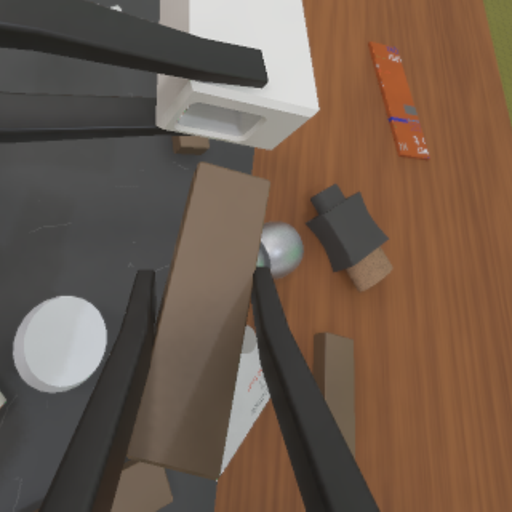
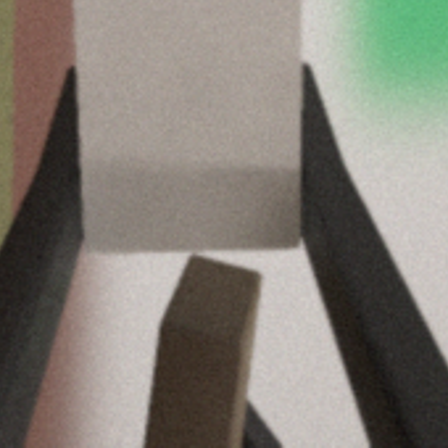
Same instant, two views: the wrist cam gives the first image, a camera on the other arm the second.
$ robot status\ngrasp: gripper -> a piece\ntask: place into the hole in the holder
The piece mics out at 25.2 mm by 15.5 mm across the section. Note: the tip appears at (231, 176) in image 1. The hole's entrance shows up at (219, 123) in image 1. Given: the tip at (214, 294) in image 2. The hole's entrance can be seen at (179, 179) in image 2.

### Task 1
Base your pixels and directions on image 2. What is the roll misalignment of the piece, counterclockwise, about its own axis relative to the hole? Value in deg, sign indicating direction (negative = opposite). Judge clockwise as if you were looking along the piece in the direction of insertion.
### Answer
+14.3

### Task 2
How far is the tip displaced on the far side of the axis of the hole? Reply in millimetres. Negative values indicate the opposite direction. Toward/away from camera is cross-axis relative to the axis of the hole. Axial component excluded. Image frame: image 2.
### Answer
+0.4

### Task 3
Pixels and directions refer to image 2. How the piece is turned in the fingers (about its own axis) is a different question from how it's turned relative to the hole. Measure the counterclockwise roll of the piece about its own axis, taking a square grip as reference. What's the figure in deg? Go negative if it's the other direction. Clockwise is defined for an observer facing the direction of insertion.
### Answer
-9.5

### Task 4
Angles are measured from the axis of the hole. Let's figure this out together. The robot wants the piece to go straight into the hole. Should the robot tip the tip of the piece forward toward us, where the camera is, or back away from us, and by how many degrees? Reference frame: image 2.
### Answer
Forward toward us, 11.4 degrees.

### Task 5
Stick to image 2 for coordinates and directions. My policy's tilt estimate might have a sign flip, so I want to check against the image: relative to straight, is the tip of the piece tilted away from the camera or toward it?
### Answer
The tip is tilted away from the camera.

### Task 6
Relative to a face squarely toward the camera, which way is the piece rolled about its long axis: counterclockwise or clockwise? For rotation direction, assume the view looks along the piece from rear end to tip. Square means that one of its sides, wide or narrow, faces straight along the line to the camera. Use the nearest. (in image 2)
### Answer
counterclockwise

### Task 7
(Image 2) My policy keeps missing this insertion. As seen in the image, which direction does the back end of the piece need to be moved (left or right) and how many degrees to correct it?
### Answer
Right, 8.7 degrees
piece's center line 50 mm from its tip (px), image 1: (198, 331)
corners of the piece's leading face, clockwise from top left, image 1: (201, 161), (268, 179), (258, 191), (195, 174)
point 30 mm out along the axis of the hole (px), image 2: (181, 321)
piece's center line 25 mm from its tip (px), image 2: (197, 427)
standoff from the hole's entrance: 24.6 mm
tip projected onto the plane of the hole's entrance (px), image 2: (213, 177)
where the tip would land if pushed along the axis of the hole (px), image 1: (228, 115)

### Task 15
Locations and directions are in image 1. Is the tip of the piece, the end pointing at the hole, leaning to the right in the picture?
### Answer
Yes

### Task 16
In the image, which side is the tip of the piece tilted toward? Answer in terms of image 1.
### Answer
Right

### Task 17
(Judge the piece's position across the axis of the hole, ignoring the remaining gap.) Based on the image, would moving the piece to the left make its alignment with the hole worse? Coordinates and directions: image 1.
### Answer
No

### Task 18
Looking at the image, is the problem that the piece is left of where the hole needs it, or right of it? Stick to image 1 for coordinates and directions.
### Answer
It's right of it.
